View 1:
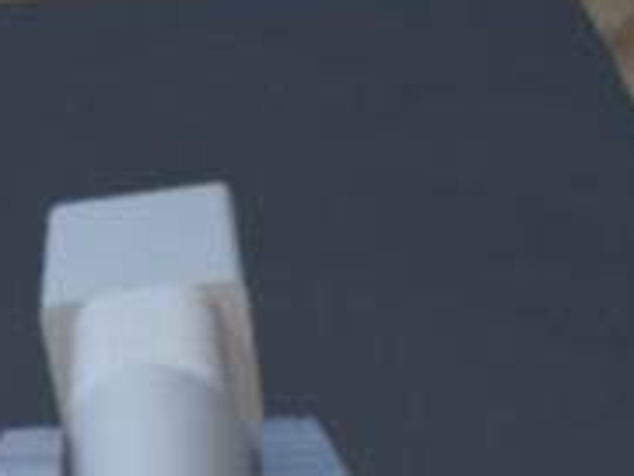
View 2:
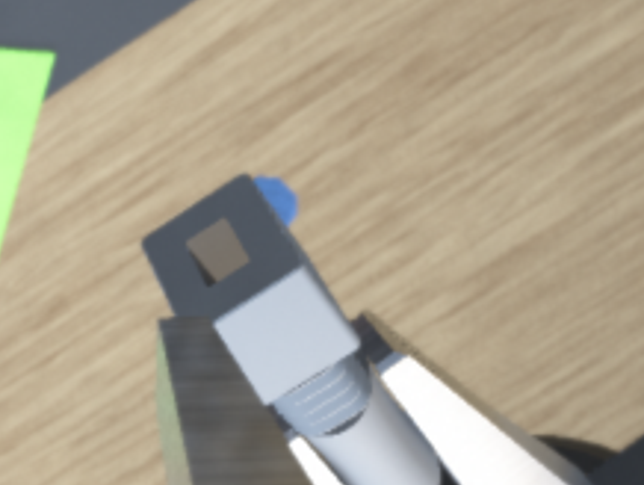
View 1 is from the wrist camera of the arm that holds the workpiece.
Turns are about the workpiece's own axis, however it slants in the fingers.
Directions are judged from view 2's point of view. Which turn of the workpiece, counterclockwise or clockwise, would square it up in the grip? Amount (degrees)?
Counterclockwise, 6°
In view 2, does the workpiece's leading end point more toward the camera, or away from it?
Toward
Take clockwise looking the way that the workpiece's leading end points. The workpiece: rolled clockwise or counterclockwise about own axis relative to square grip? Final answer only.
Counterclockwise
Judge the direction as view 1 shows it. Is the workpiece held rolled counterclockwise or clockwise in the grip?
Counterclockwise
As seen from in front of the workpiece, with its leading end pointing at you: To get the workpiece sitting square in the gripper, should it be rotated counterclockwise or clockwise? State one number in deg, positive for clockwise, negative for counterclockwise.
-6
